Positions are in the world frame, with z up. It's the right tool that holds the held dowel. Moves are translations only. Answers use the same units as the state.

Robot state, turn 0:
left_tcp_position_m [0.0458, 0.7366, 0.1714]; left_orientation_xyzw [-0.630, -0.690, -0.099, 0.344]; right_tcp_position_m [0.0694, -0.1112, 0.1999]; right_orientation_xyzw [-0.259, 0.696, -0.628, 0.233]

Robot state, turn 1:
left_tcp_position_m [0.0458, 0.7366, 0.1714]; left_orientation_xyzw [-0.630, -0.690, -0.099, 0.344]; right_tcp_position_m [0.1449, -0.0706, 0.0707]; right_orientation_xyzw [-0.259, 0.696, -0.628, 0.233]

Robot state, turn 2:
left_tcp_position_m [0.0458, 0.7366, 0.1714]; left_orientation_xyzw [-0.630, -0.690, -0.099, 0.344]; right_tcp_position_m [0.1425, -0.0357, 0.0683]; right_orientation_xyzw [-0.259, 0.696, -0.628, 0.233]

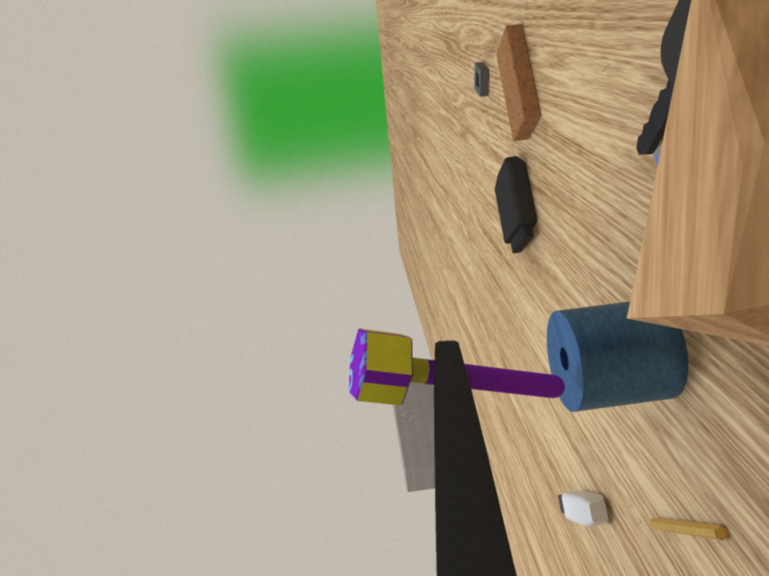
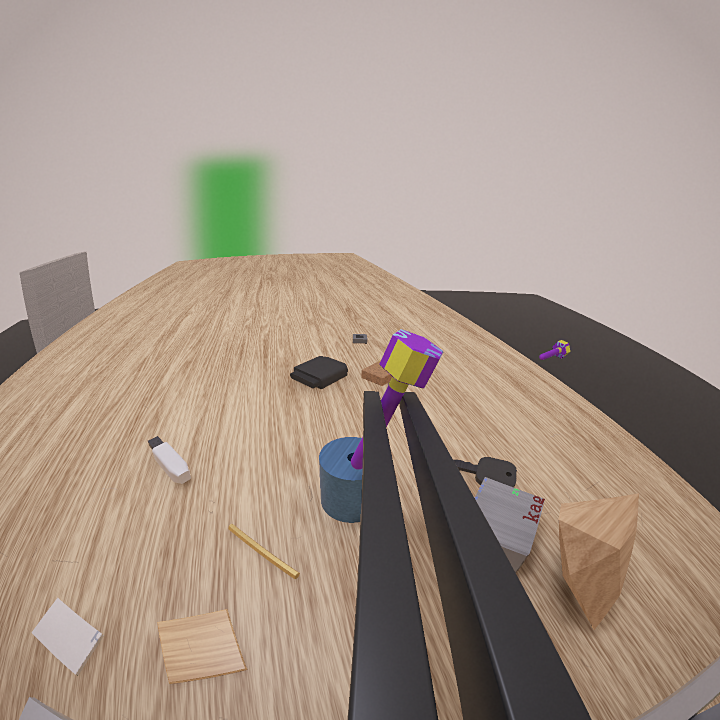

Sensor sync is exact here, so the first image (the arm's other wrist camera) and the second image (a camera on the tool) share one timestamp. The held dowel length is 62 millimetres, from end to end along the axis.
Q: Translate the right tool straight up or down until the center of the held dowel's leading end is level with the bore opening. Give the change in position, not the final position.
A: [0.0000, 0.0000, -0.0043]
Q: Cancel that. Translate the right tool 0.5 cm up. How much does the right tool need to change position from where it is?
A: [0.0000, 0.0000, 0.0050]
